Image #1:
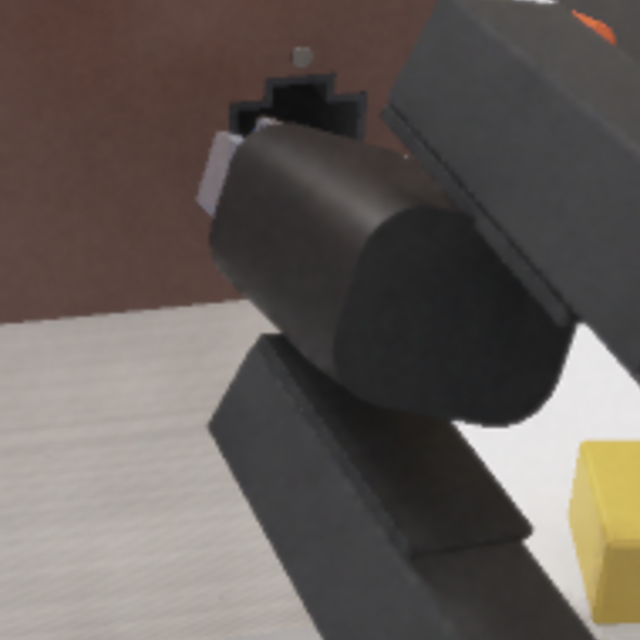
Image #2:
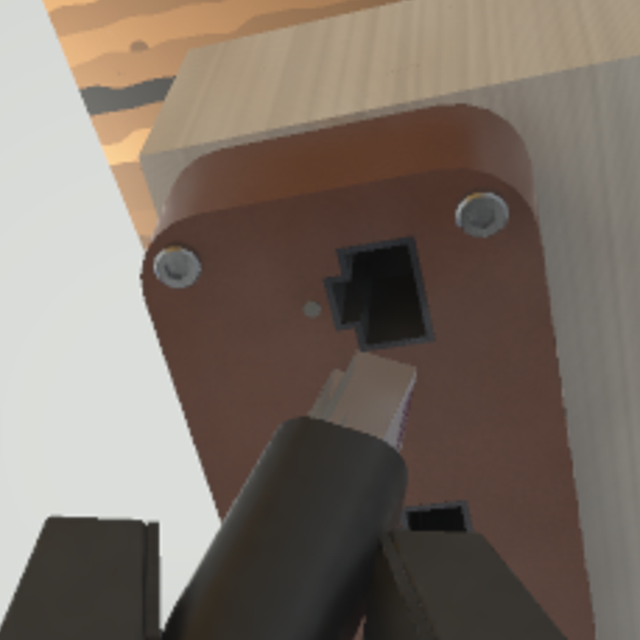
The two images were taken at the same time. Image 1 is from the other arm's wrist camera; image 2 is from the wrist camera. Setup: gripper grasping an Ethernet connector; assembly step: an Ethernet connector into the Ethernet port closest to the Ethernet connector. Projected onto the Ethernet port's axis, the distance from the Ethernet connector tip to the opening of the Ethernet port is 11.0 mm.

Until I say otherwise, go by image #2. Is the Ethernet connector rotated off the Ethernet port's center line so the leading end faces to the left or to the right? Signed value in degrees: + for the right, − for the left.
14.0
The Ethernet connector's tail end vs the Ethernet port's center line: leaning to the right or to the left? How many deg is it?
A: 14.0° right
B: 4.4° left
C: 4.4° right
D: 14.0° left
D
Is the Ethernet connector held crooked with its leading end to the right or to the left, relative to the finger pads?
Right
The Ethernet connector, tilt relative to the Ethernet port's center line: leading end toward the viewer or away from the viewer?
Toward
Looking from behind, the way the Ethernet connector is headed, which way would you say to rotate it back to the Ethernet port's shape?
Counterclockwise.
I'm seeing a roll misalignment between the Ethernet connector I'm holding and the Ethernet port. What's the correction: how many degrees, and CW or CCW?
19.5° CCW
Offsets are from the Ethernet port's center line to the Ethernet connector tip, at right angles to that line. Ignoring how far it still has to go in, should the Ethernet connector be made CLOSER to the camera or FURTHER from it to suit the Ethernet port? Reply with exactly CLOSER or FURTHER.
CLOSER
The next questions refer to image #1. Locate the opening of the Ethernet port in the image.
(297,138)
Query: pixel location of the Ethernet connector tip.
(266,181)
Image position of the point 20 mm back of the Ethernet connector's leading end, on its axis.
(336,231)
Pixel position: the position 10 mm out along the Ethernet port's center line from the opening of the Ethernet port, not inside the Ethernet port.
(329,183)
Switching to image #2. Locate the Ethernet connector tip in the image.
(380,399)
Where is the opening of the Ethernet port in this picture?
(386,295)
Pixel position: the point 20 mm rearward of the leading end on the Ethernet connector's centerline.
(320,520)
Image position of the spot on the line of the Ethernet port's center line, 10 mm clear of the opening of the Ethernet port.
(382,343)
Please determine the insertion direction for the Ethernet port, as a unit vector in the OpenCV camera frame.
[0.16, -0.59, 0.79]
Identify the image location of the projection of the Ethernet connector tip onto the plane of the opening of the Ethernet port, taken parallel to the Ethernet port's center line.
(384,344)
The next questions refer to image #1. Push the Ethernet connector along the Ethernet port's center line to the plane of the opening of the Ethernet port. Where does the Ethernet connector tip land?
(234,131)
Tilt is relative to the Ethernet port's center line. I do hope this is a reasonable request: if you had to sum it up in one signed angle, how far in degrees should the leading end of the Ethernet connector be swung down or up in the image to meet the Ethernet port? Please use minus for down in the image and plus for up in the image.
+14.5°
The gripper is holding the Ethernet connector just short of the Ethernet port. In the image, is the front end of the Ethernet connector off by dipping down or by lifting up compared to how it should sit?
down
